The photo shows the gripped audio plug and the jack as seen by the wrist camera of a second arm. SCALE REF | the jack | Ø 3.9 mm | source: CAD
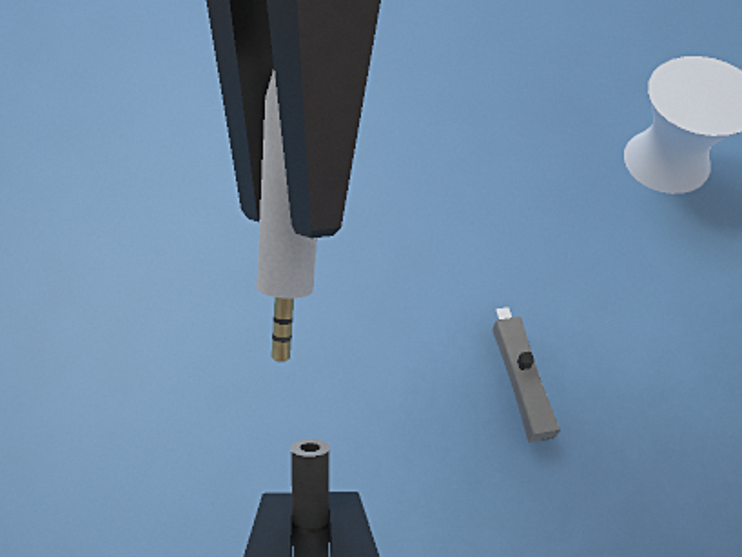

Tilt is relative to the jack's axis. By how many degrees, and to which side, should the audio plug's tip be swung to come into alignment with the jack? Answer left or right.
5 degrees, right
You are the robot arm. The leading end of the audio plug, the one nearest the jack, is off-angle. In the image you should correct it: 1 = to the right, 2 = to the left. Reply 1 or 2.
1
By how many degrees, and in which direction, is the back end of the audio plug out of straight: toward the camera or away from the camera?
7°, toward the camera
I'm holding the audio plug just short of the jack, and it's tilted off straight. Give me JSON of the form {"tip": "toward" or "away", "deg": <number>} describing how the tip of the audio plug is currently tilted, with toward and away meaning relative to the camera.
{"tip": "away", "deg": 7}
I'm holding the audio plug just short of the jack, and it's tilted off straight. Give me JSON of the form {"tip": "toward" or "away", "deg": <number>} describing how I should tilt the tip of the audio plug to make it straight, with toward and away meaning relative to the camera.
{"tip": "toward", "deg": 7}
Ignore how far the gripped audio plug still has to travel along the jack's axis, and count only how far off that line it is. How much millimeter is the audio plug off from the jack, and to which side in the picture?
5.2 mm to the left
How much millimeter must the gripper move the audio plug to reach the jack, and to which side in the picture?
5.2 mm to the right
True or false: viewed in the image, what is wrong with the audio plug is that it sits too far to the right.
False
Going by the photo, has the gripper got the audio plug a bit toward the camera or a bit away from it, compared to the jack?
A bit away from the camera, 4.8 mm.
